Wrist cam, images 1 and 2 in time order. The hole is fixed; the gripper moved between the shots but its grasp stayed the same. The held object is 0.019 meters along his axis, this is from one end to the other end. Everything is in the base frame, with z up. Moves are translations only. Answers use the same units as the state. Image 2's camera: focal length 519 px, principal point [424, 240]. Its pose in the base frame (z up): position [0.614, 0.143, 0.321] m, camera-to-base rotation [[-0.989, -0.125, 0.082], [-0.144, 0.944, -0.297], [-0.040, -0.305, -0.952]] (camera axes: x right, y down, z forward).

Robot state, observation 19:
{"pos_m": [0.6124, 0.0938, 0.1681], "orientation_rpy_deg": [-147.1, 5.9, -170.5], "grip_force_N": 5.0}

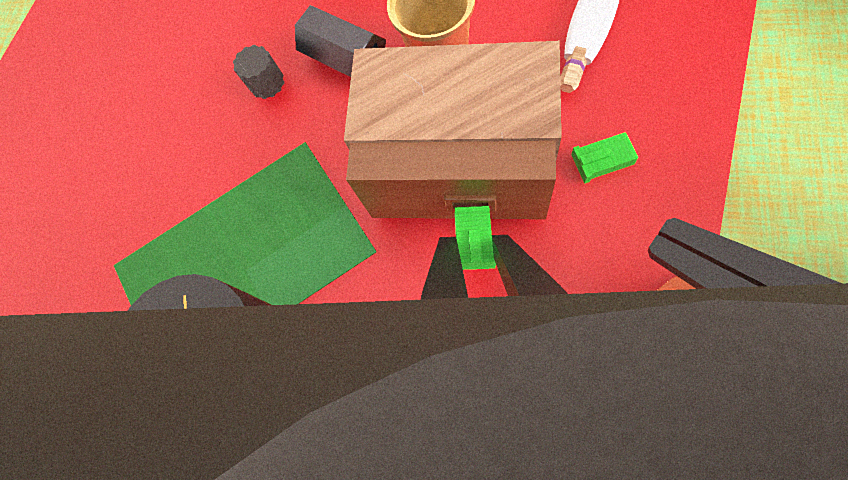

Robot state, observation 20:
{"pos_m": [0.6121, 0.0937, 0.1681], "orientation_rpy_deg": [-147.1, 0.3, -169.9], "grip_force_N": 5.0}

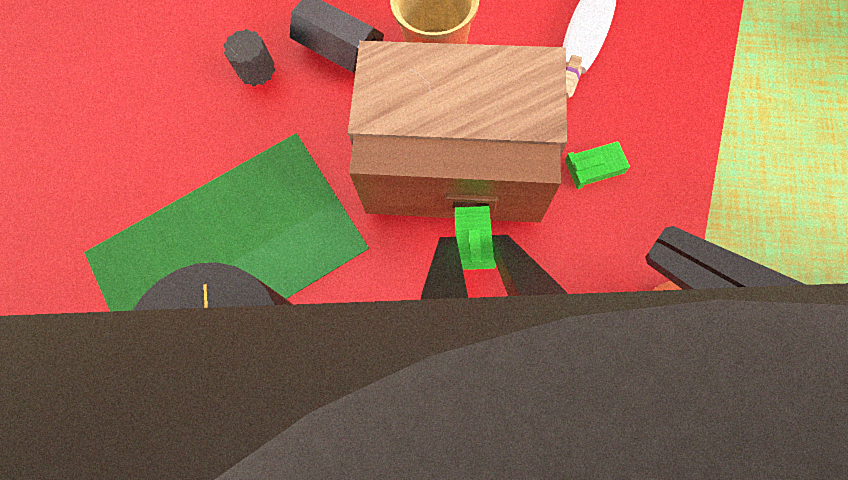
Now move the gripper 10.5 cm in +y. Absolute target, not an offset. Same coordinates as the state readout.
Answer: [0.6121, 0.1987, 0.1681]
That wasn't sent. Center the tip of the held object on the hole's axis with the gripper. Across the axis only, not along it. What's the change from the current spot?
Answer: [0.0003, 0.0000, -0.0001]
